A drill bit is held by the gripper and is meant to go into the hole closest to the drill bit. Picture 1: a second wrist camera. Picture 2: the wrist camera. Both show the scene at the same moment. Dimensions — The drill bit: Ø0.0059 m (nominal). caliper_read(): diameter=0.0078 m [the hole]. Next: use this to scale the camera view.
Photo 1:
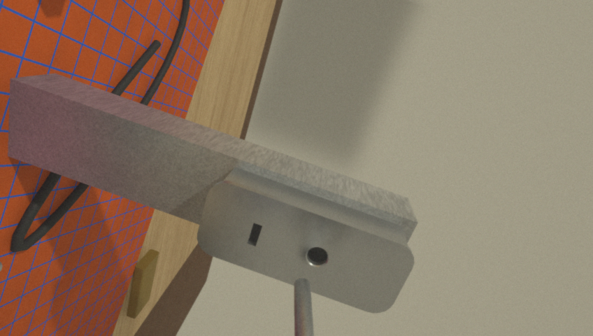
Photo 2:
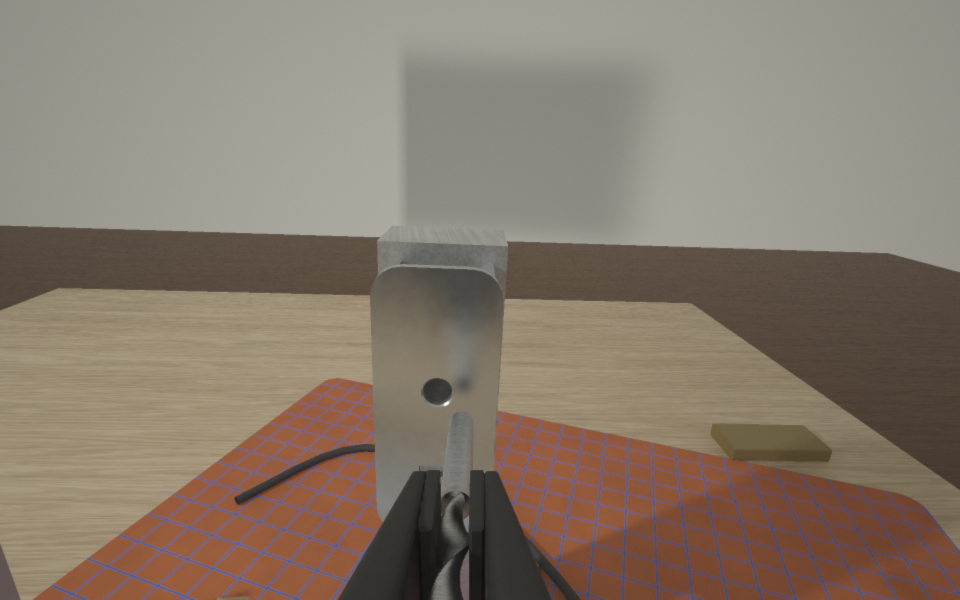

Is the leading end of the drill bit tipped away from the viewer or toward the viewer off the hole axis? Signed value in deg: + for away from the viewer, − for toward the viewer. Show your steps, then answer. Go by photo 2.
If it were straight, the drill bit would be seen about 33° from end-on
It's seen about 25° from end-on
Its back end leans 33 - 25 = 8° toward the viewer, so its leading end points away from the viewer
Answer: 8
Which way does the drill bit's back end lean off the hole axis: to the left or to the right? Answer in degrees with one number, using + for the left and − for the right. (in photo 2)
1
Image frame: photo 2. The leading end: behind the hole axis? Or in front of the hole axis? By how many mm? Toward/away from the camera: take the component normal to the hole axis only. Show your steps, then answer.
Photo 2: leading end at (461, 421), hole at (437, 392)
Photo 1: leading end at (302, 283), hole at (317, 257)
Let g be the gap along the axis, d the offset away from photo 2's camera, and s the offset to the right in photo 2
s ≈ 6.9 mm
In photo 2 it looks 6.1 mm out along the axis: 0.5 g + 0.87 d - 0.05 s = 6.1
In photo 1 it looks 9.9 mm out along the axis: 0.56 g - 0.24 d + 0.79 s = 9.9
Solving: g = 8.9 mm, d = 2.3 mm
Answer: behind, 2.3 mm
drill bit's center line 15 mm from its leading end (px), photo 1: (303, 315)
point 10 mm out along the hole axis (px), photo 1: (315, 273)
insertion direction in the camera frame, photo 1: [0.13, -0.32, 0.94]
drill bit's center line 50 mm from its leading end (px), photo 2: (451, 569)
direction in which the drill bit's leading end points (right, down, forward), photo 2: [0.00, -0.19, 0.98]
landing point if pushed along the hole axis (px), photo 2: (462, 402)
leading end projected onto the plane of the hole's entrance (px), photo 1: (304, 268)
